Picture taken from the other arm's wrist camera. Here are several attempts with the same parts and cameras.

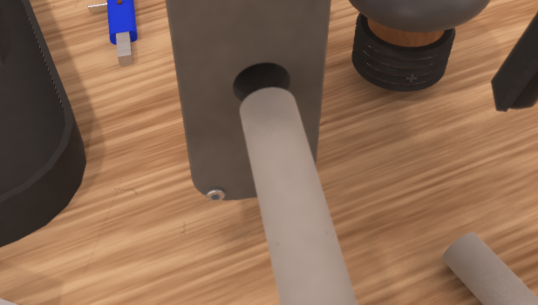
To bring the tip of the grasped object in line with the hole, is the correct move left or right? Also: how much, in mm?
0.0 mm
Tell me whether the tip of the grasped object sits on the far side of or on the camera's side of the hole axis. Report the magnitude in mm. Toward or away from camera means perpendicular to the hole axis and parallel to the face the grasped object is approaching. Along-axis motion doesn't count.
0.0 mm
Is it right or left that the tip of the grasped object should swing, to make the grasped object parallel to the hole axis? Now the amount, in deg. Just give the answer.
0 deg
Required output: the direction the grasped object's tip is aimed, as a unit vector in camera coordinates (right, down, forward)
[-0.12, -0.70, 0.70]

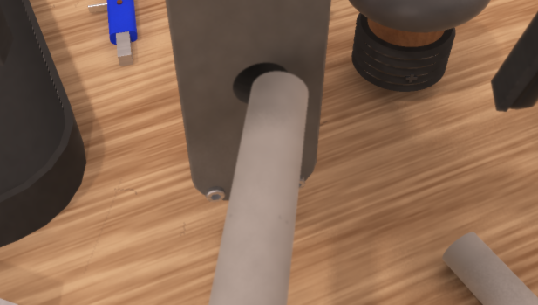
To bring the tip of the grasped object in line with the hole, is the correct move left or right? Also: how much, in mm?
3.3 mm left
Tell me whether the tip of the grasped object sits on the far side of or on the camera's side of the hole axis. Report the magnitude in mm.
1.8 mm to the camera's side
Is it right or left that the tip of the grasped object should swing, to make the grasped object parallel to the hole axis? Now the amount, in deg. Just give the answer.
17 deg left
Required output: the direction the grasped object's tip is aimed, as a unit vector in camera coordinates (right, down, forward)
[0.18, -0.69, 0.70]

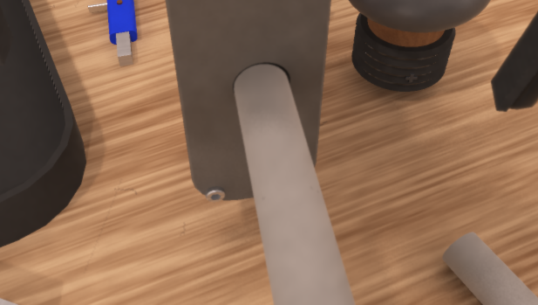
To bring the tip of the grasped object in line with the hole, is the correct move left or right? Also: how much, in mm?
0.2 mm right
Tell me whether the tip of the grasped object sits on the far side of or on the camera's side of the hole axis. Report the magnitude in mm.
0.3 mm to the camera's side
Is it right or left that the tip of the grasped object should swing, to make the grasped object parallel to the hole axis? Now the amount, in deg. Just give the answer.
0 deg
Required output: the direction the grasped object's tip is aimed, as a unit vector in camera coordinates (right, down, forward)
[-0.09, -0.64, 0.76]
